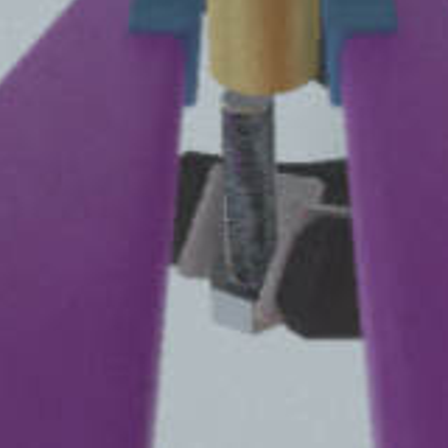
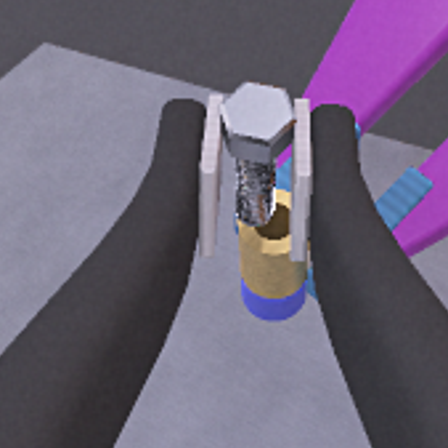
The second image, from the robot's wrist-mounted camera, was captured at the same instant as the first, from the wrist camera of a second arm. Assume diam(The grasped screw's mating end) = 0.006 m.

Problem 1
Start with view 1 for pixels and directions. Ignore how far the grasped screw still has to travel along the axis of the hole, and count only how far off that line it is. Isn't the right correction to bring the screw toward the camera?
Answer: Yes

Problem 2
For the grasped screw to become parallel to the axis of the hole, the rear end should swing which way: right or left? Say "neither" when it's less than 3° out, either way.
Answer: neither
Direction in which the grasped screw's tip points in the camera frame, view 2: [-0.01, 0.58, 0.81]
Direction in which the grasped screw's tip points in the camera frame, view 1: [-0.02, -0.90, -0.43]
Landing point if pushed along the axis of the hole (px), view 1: (247, 53)
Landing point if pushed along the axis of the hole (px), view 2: (254, 226)
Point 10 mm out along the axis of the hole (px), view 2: (274, 190)
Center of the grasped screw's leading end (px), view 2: (254, 210)
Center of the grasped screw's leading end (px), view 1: (247, 96)
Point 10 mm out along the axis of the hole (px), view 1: (263, 147)
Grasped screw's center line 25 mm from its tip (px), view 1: (252, 286)
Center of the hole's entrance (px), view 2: (274, 221)
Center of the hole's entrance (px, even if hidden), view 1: (263, 66)

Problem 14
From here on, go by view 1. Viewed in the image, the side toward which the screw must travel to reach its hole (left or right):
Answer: Right

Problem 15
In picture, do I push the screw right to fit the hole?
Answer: Yes

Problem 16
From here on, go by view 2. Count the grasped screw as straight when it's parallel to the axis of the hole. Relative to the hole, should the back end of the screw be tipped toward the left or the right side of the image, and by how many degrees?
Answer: Toward the left side, 1.8 degrees

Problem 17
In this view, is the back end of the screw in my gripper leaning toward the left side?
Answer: No
